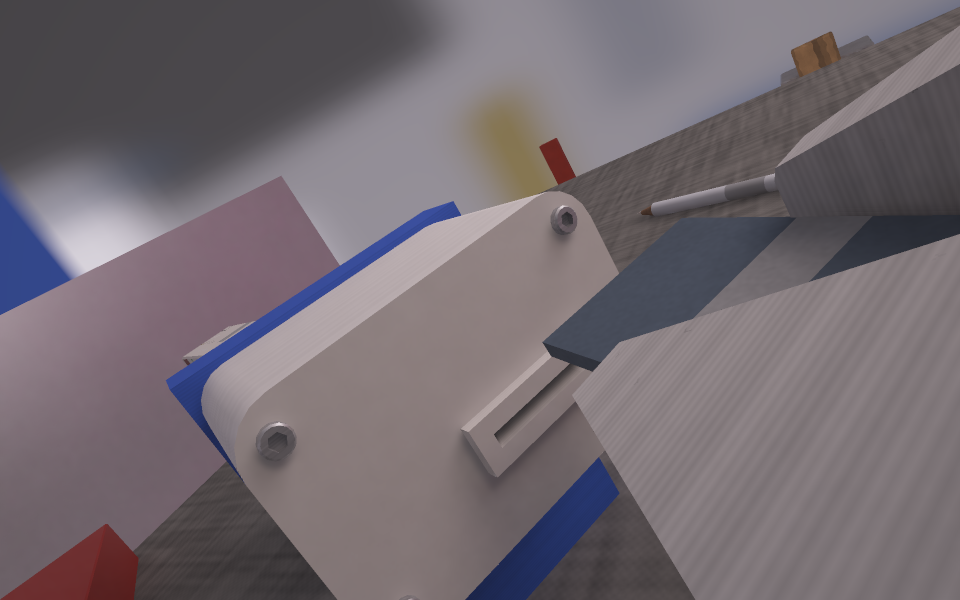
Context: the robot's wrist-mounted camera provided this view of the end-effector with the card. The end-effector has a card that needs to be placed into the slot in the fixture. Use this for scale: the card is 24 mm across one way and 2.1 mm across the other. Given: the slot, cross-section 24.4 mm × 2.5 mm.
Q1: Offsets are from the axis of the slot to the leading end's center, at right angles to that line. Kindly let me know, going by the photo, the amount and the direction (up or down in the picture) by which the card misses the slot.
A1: Up, 14.3 mm

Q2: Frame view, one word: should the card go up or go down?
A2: down

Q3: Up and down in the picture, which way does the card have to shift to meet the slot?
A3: Down

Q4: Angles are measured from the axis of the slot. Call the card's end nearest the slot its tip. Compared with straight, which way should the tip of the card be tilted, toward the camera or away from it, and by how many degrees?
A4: Toward the camera, 4°

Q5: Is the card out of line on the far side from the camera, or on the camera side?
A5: On the camera side, 7.3 mm.

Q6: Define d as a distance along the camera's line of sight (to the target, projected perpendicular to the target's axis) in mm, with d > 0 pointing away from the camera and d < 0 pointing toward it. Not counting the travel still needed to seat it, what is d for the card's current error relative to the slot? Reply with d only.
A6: -7.3

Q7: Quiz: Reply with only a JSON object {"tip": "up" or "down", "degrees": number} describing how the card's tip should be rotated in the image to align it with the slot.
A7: {"tip": "down", "degrees": 8}

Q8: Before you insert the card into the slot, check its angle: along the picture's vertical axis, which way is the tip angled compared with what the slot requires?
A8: Up

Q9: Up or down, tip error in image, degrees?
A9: Up 8°

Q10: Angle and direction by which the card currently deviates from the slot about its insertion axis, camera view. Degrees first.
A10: 4° counterclockwise

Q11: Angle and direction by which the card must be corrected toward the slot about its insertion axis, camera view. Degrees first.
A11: 4° clockwise

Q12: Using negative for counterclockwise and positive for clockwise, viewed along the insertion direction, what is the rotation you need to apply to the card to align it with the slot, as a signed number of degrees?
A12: +4°
